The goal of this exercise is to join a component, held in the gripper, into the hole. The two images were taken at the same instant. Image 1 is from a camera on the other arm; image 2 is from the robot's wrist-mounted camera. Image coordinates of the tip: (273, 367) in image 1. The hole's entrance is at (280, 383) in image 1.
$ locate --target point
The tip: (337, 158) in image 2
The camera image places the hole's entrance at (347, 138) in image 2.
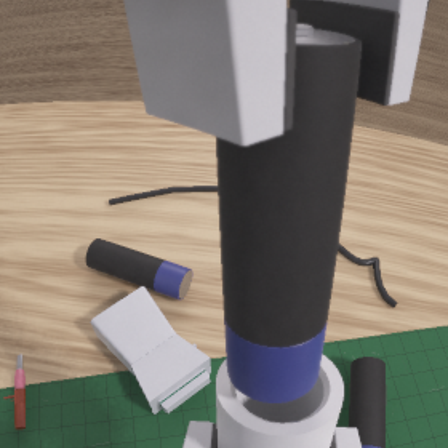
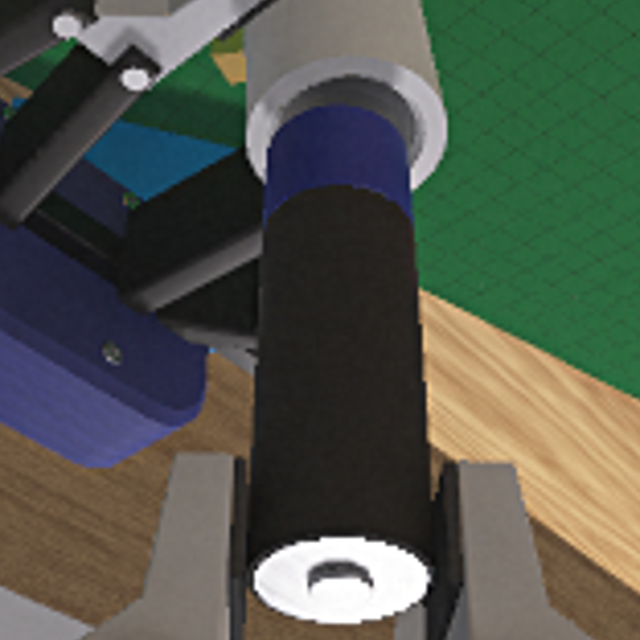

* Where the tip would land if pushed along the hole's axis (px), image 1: (271, 385)
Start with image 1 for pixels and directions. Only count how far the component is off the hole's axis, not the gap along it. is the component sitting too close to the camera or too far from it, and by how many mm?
too close to the camera, 1 mm
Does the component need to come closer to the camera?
No.
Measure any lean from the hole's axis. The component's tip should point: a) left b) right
a
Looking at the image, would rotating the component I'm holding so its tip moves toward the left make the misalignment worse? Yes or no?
No
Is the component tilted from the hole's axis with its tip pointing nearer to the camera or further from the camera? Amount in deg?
Further, 3°
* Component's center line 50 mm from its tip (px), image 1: (282, 156)
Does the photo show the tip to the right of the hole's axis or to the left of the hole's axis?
Left
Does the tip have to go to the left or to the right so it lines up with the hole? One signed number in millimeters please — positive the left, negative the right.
-2
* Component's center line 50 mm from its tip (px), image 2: (340, 435)
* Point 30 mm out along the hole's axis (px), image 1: (292, 279)
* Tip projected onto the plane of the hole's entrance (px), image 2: (334, 133)
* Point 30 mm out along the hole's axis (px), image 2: (363, 280)
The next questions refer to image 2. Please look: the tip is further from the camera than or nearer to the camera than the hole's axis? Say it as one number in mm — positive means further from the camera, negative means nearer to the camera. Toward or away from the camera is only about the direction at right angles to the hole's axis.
-1
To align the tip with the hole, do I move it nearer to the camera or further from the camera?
Further
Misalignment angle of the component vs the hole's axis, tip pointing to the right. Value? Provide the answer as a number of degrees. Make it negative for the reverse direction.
3
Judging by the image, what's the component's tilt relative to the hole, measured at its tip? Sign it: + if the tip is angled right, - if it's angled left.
3°
